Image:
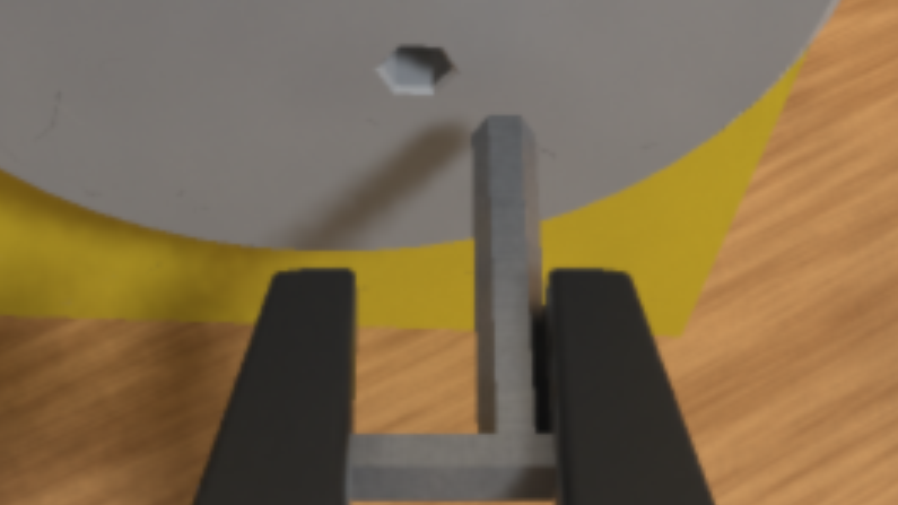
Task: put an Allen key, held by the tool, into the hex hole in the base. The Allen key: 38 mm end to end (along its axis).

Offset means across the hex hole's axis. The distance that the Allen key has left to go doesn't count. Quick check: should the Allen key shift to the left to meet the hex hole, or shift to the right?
It should shift to the left.

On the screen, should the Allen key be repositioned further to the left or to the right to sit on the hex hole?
It should be repositioned further to the left.

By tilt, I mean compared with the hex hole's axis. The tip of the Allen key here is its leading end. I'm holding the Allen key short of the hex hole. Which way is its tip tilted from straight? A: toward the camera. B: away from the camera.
B

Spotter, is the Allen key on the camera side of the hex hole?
No

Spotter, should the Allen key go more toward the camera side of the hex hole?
Yes

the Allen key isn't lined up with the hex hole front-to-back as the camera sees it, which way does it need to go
forward, toward the camera
